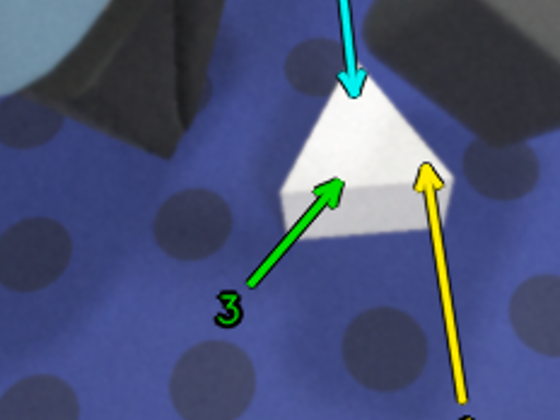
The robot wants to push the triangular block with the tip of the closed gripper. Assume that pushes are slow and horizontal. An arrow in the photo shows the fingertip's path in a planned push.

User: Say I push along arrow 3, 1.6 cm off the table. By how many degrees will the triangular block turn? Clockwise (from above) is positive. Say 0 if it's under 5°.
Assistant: 30
